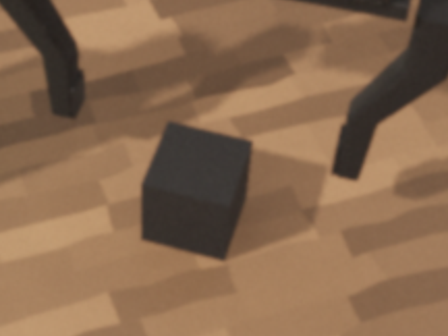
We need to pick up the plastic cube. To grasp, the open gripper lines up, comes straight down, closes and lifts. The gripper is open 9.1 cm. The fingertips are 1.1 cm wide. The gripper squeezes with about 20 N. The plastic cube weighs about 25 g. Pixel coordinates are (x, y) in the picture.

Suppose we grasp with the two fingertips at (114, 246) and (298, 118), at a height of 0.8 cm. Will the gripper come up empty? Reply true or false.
false
